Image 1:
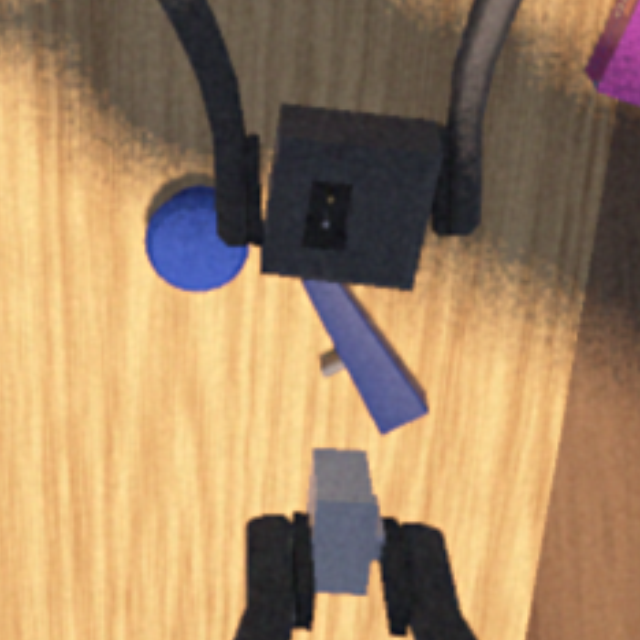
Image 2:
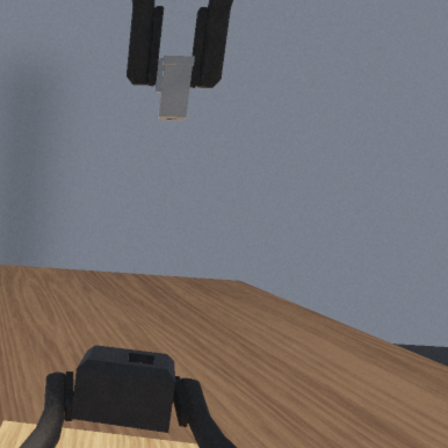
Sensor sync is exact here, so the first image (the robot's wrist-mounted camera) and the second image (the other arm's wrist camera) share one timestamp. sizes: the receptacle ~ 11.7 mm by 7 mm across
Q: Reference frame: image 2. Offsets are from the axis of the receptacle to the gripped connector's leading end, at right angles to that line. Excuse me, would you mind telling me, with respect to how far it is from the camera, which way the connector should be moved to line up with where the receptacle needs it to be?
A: Nearer the camera
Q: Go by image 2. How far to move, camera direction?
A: 7.0 mm toward the camera.
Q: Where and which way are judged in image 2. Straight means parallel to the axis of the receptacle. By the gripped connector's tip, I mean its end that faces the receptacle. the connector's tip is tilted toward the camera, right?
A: no
